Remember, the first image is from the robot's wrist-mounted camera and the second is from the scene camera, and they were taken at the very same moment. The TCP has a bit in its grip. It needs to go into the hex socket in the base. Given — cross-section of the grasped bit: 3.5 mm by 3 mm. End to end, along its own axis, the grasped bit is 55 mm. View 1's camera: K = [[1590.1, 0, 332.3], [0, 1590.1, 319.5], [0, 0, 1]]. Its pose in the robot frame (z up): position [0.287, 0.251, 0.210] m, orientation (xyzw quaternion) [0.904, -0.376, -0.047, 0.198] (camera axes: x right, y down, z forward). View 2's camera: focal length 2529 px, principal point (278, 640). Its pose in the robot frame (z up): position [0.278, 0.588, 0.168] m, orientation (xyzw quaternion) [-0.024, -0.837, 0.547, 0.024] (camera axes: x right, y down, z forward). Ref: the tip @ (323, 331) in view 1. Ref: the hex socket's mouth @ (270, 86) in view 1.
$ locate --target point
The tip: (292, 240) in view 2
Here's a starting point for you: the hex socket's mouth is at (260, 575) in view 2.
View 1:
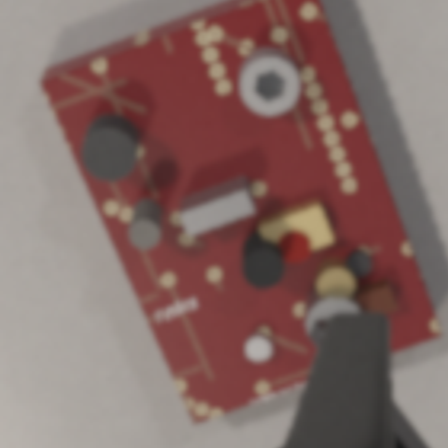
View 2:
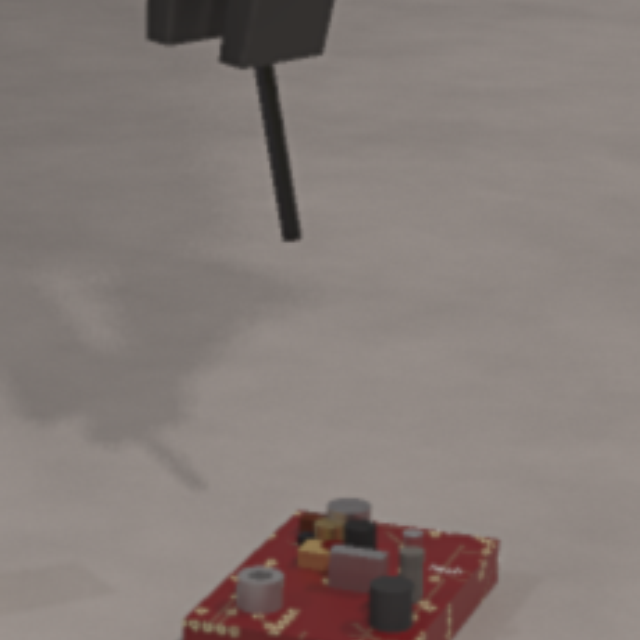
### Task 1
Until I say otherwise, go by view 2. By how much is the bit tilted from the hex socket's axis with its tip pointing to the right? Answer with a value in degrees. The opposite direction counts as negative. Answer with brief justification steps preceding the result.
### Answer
Tip at (292, 240)
20 mm back along its center line: (271, 113)
If it were straight, that would be at (294, 113)
The difference has a component of 23.2 px to the left
At about 6.48 px/mm, that's 23.2 / 6.48 = 3.6 mm
Its back end leans asin(3.6 / 20) = 10° that way, so its tip points to the right
Answer: +10
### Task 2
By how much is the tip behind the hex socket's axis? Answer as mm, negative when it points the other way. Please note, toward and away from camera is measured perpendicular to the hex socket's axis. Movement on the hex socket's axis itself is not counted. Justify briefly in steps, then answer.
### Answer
View 2: tip at (292, 240), hex socket at (260, 575)
View 1: tip at (323, 331), hex socket at (270, 86)
Let g be the gap along the axis, d the offset away from view 2's camera, and s the offset to the right in view 2
s ≈ 4.4 mm
In view 2 it looks 52.7 mm out along the axis: 0.93 g + 0.38 d = 52.7
In view 1 it looks 24.5 mm out along the axis: 0.26 g + 0.79 d + 0.56 s = 24.5
Solving: g = 52.3 mm, d = 10.7 mm
Answer: +10.7
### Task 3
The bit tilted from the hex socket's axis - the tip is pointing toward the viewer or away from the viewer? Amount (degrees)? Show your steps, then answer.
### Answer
If it were straight, the bit would be seen about 75° from end-on
It's seen about 79° from end-on
Its back end leans 79 - 75 = 4° away from the viewer, so its tip points toward the viewer
Answer: 4 degrees toward
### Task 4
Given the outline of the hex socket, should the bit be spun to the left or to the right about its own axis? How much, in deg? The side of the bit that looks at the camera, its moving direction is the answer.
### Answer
Can't tell exactly from this view: probably between 2 degrees left and 26 degrees right. I'd look again from closer, or from another side.
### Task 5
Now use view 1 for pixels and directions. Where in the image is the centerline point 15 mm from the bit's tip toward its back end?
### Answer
(362, 386)
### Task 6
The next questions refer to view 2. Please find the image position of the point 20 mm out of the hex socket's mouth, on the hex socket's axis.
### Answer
(261, 458)
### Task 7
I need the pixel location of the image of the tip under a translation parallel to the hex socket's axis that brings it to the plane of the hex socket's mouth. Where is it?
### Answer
(287, 550)
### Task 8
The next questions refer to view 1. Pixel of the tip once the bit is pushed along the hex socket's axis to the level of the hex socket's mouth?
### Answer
(300, 169)
